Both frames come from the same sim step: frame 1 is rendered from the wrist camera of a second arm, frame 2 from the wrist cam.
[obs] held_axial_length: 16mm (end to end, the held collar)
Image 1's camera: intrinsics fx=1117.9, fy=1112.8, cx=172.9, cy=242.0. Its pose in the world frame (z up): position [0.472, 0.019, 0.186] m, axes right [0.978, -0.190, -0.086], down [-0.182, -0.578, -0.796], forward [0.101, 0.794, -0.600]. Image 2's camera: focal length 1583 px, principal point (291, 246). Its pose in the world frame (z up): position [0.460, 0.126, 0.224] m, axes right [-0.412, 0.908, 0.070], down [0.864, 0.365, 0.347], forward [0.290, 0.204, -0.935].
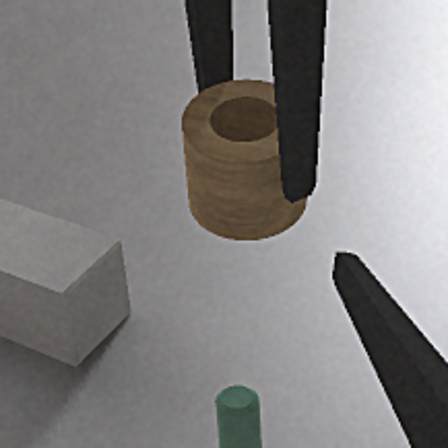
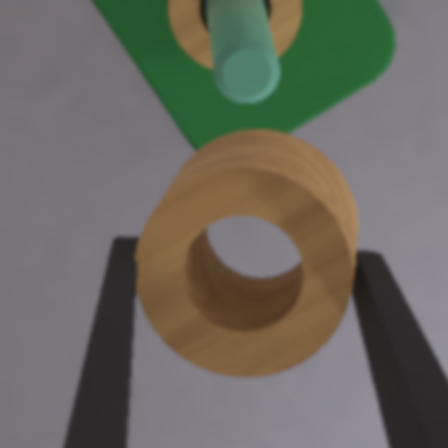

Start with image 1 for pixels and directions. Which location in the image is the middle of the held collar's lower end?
(247, 199)
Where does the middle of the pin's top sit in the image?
(236, 396)
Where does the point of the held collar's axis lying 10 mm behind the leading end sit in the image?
(245, 149)
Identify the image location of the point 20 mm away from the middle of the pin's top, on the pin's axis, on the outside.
(230, 306)
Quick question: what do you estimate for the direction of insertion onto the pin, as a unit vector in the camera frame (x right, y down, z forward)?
[0.09, 0.80, 0.60]
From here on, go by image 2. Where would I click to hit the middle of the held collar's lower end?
(260, 225)
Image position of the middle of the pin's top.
(246, 73)
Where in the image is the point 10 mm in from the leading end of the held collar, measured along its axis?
(249, 255)
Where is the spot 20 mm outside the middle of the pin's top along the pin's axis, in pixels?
(255, 122)
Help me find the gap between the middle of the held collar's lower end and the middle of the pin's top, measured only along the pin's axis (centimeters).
3.9
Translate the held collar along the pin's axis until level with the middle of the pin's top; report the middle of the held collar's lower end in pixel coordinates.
(242, 109)
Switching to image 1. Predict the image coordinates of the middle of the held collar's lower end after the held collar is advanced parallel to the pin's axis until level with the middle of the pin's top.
(258, 387)
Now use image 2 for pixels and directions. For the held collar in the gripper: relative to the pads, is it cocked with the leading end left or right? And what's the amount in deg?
8° right
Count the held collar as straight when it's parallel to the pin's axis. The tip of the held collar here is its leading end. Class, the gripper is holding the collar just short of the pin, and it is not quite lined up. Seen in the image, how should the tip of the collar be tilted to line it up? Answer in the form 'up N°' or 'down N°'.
up 5°
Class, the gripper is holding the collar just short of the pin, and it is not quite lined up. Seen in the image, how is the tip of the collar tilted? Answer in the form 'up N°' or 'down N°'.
down 5°
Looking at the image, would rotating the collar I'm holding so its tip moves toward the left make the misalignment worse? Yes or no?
No
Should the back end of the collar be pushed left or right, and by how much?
Right, 8°
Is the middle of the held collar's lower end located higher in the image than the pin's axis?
no
